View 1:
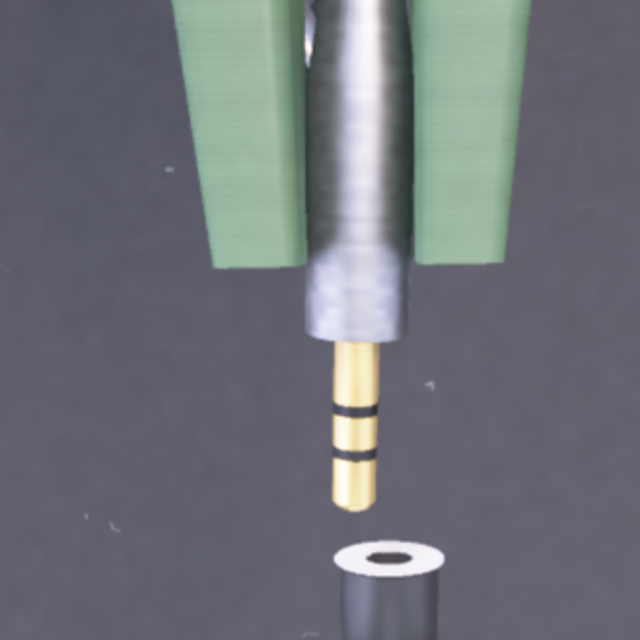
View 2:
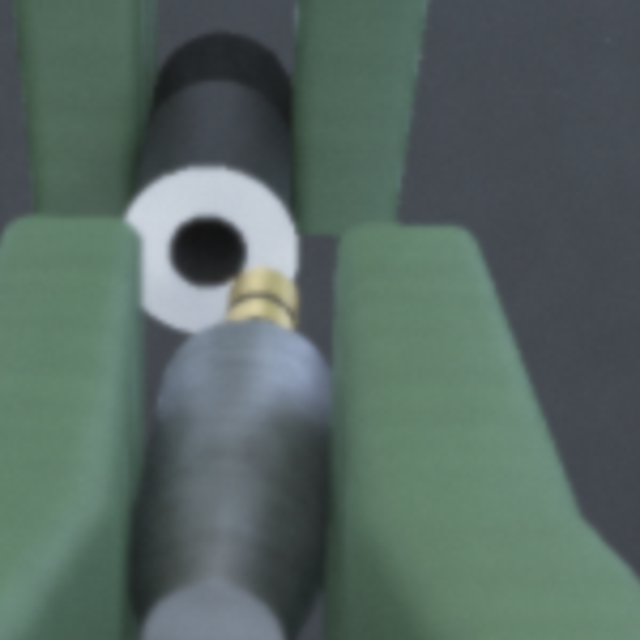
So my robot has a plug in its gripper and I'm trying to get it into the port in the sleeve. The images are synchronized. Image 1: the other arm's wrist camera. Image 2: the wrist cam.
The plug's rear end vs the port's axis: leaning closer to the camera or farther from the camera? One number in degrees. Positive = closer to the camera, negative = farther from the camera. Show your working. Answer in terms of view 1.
If it were straight, the plug would be seen about 75° from end-on
It's seen about 71° from end-on
Its rear end leans 75 - 71 = 4° closer to the camera, so its tip points farther from the camera
Final answer: 4
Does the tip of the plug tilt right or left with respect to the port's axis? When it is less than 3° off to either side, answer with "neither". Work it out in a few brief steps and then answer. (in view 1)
Tip at (353, 505)
30 mm back along its center line: (361, 97)
If it were straight, that would be at (348, 98)
The difference has a component of 13.0 px right
At about 14.01 px/mm, that's 13.0 / 14.01 = 0.9 mm
Its rear end leans asin(0.9 / 30) = 2° that way, so its tip points left
Final answer: neither
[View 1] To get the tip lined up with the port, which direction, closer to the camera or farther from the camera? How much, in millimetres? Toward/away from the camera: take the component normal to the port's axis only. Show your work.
View 1: tip at (353, 505), port at (389, 558)
View 2: tip at (263, 296), port at (207, 251)
Let g be the gap along the axis, d the offset away from view 1's camera, and s the offset to the right in view 1
s ≈ -2.9 mm
In view 1 it looks 4.4 mm out along the axis: 0.95 g + 0.3 d = 4.4
In view 2 it looks 2.0 mm out along the axis: 0.38 g + 0.92 d + 0.08 s = 2.0
Solving: g = 4.4 mm, d = 0.6 mm
Final answer: 0.6 mm closer
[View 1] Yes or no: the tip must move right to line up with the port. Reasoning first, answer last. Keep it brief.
Tip at (353, 505), port at (389, 558)
Gap along the axis ≈ 4.4 mm
Pushed straight in, it lands at (354, 556)
Its miss has a component of 34.7 px left
Scale that way ≈ 11.8 px/mm
Offset = 34.7 / 11.8 = 2.9 mm
Final answer: Yes
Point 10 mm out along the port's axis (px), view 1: (389, 439)
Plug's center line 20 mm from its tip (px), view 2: (240, 453)
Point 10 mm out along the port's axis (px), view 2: (200, 331)
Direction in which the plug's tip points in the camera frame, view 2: [0.05, -0.37, 0.93]
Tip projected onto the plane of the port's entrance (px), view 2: (264, 262)
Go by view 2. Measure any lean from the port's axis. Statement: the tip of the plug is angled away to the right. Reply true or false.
true
